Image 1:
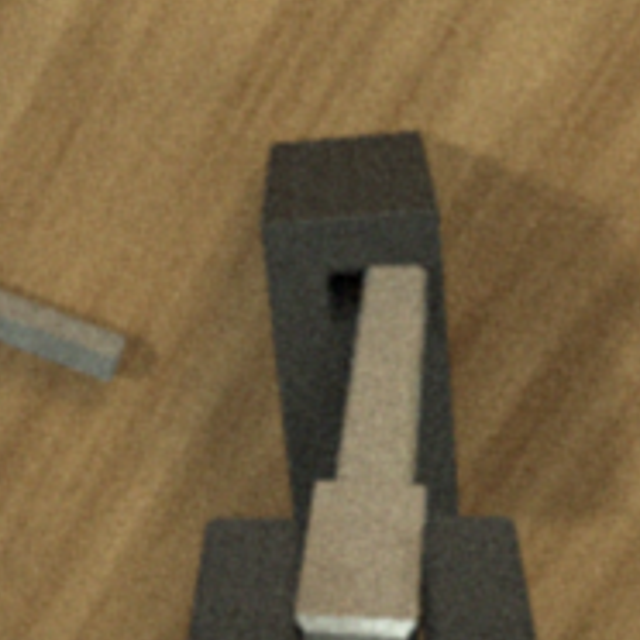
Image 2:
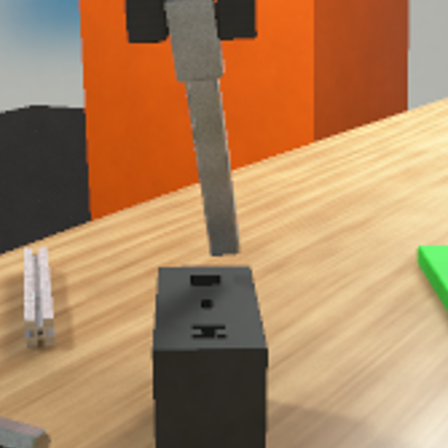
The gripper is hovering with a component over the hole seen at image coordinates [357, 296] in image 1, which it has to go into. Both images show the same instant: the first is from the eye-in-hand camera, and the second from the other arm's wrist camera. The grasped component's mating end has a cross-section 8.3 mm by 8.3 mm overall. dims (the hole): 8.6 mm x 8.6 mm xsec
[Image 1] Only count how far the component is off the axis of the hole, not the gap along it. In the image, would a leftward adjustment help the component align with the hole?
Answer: Yes
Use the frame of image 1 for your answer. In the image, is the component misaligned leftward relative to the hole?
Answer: No
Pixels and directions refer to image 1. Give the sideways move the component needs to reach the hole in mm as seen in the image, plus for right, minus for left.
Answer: -5.6 mm
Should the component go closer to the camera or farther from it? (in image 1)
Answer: Farther
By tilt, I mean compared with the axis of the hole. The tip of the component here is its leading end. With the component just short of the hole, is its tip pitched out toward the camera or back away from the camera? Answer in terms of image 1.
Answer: Out toward the camera
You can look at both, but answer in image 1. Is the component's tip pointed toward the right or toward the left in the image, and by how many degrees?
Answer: Toward the right, 7°
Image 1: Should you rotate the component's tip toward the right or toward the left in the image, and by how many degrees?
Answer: Toward the left, 7°
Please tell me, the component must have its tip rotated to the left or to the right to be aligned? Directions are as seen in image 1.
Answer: To the left.
